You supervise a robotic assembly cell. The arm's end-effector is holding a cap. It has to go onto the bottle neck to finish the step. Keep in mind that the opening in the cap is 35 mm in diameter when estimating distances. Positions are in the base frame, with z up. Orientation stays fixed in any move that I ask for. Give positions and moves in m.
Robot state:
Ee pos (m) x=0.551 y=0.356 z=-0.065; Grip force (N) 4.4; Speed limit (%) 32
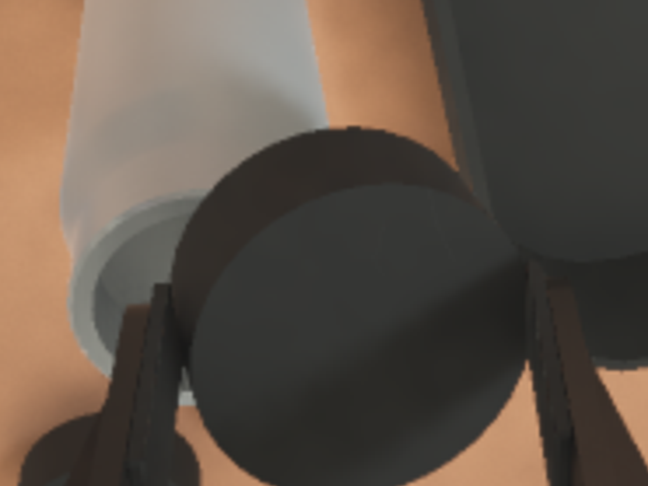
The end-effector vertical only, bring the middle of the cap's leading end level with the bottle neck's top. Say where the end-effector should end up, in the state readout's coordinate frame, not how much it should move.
x=0.551 y=0.356 z=-0.070
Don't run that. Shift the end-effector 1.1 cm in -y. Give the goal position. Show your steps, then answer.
Now at x=0.551 y=0.356 z=-0.065
Move by x=0.000 y=-0.011 z=0.000
x: 0.551 + 0.000 = 0.551
y: 0.356 - 0.011 = 0.345
z: -0.065 + 0.000 = -0.065
So: x=0.551 y=0.345 z=-0.065
